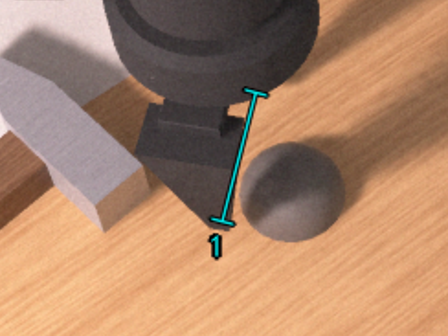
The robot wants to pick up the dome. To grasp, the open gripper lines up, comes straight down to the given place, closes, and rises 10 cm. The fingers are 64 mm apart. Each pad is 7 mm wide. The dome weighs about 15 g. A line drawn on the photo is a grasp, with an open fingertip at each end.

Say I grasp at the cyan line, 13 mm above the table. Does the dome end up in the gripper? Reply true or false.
false
